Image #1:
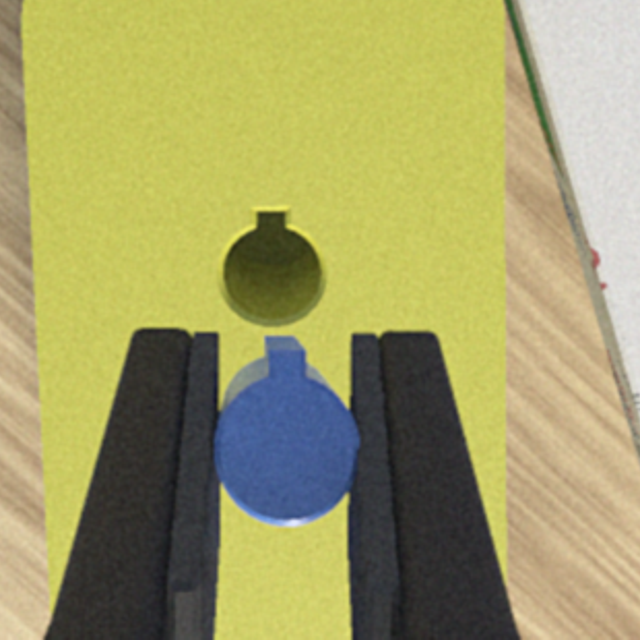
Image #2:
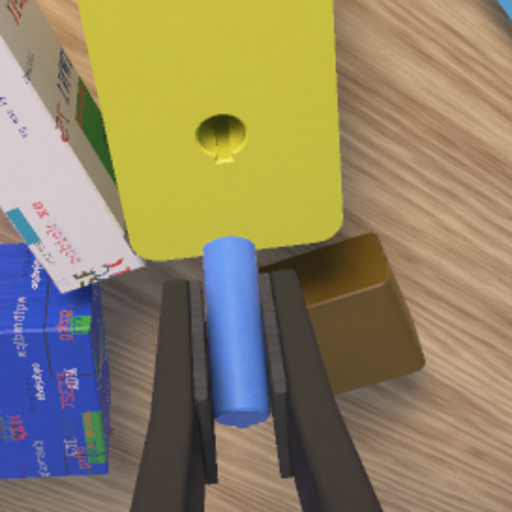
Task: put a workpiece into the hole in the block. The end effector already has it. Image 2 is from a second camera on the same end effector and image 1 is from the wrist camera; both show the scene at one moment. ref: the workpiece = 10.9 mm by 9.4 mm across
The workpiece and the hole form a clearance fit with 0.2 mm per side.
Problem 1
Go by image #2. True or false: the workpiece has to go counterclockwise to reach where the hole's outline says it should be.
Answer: True.
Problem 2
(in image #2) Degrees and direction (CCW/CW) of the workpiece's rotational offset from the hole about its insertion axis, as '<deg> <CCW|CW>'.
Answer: 2 CW
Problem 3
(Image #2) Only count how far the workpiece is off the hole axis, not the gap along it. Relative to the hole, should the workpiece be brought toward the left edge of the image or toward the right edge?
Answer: It should be brought toward the right edge.
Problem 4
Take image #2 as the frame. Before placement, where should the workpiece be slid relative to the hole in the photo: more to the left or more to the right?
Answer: It should be slid more to the right.
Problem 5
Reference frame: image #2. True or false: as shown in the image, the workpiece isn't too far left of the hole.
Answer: False
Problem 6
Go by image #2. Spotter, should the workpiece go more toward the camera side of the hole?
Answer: Yes
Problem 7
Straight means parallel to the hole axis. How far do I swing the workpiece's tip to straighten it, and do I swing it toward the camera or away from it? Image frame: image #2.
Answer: 21°, away from the camera
